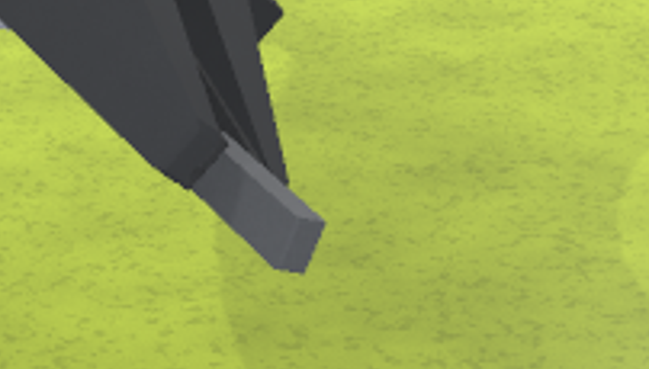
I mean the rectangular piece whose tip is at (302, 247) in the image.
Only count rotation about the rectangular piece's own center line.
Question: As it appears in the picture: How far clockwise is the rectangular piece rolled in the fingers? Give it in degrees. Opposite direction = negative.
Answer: -19
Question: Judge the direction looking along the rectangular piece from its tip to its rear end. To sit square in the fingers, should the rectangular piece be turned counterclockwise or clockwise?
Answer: Clockwise
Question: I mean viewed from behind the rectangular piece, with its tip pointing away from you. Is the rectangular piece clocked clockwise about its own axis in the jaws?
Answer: Yes
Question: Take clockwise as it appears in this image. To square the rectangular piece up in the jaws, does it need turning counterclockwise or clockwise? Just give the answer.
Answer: Clockwise
